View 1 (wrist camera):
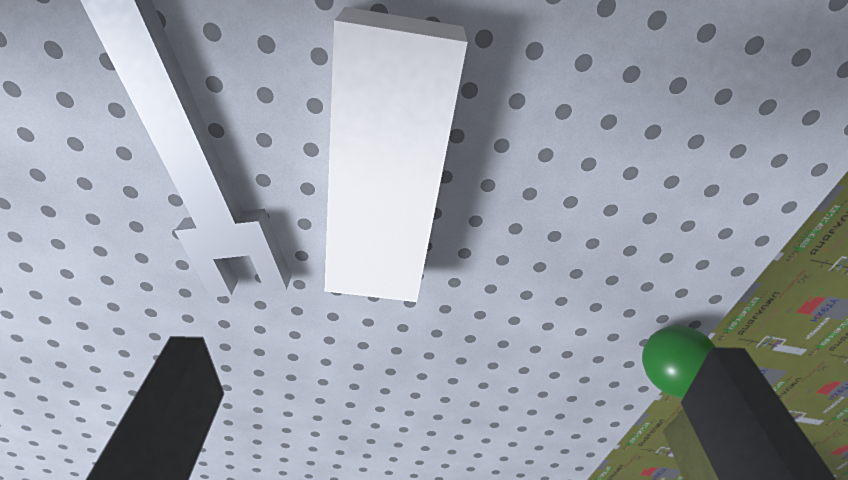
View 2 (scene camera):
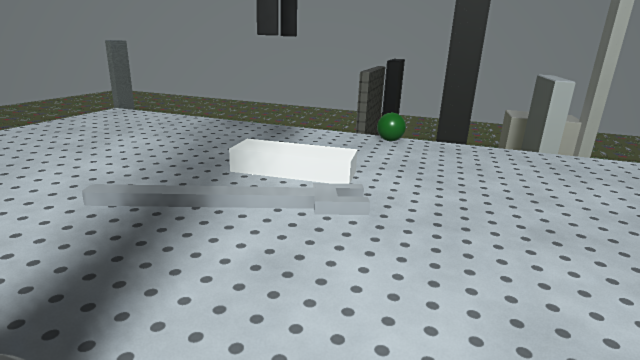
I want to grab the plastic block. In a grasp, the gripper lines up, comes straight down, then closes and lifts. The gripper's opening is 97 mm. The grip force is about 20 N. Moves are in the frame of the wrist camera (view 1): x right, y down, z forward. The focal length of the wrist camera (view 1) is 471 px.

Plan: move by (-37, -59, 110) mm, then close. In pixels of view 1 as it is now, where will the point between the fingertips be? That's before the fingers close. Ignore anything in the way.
(354, 165)

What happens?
It's held firmly, and lifts cleanly.

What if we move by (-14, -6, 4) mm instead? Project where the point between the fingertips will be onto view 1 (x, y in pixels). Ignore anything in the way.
(387, 333)

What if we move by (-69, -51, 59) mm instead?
(232, 162)

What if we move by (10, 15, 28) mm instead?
(486, 398)

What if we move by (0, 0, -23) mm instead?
(464, 408)

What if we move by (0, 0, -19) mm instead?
(463, 401)

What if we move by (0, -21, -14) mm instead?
(460, 269)
